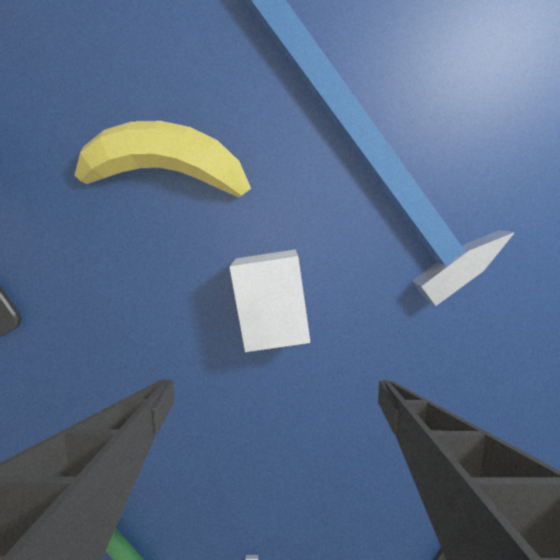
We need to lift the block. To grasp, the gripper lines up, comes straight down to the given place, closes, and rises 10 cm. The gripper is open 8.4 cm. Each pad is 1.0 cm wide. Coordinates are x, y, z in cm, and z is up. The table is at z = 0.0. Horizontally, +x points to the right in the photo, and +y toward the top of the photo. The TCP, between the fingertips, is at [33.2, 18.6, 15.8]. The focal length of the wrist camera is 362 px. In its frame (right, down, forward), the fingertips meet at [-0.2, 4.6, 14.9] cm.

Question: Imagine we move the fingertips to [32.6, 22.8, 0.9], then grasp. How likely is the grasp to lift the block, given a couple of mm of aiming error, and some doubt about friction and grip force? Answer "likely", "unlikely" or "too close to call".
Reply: too close to call
